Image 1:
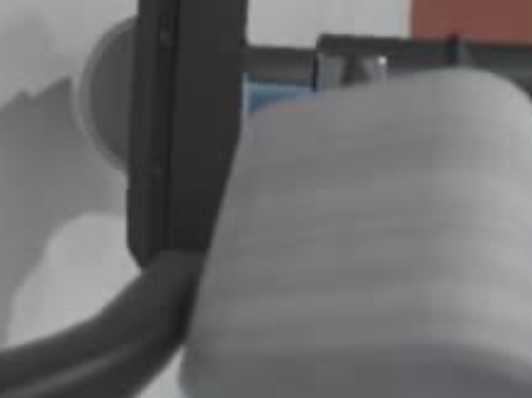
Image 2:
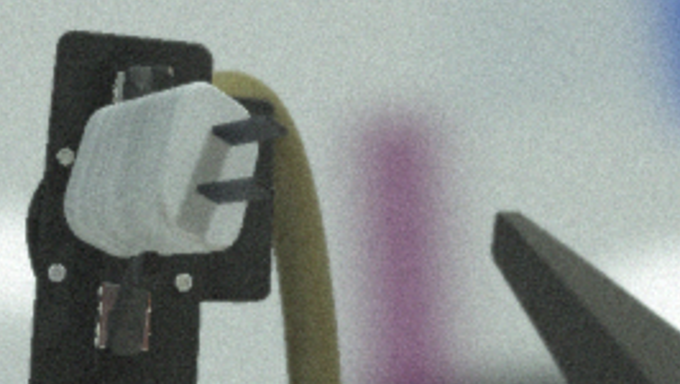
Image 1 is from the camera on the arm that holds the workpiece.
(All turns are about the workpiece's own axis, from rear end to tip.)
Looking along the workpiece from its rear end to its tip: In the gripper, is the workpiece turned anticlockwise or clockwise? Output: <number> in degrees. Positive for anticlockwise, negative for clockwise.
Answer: 14.4
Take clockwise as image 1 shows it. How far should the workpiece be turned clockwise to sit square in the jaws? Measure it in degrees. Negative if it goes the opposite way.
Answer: 14.4
